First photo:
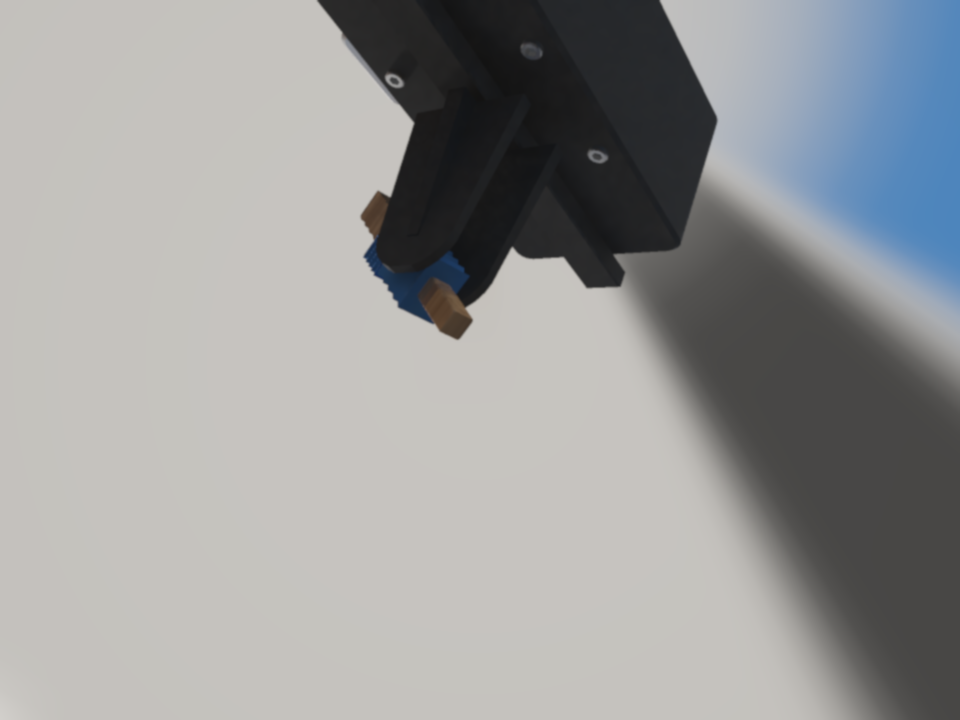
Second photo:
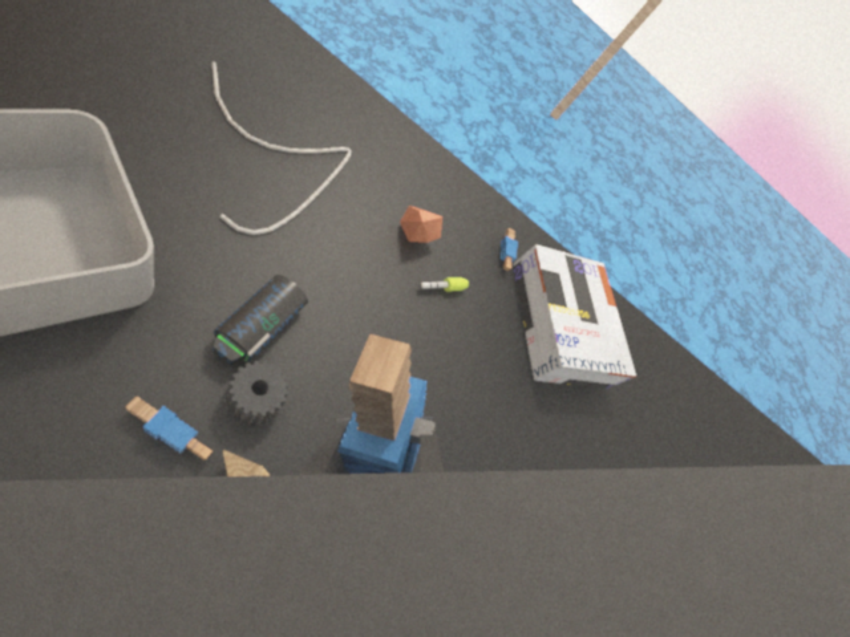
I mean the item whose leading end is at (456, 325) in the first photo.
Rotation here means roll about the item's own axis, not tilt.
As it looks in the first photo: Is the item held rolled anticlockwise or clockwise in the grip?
Anticlockwise
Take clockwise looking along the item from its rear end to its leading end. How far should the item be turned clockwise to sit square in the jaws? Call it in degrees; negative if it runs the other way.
-17
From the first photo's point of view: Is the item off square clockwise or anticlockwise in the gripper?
Anticlockwise
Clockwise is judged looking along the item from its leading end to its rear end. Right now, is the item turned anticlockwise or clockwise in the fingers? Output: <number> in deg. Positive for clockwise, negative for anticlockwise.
-17
